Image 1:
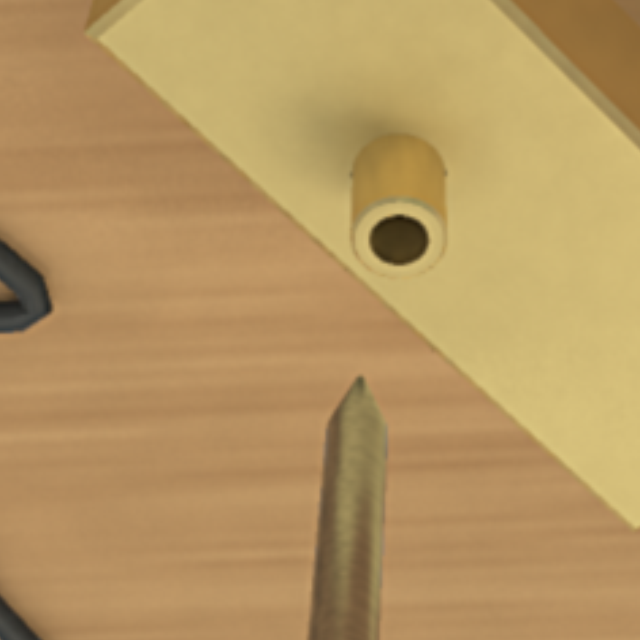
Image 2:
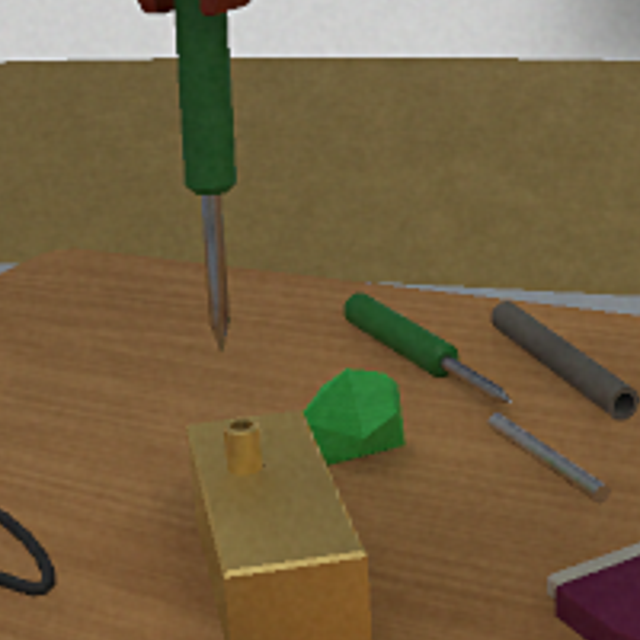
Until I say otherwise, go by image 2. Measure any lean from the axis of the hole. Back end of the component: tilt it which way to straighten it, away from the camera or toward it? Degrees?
Toward the camera, 4°
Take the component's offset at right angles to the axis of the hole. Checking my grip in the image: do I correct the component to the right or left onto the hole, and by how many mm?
Right, 3.0 mm
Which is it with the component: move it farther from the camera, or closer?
Move it closer to the camera, 1.2 mm.
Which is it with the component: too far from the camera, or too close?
Too far from the camera, 1.2 mm.
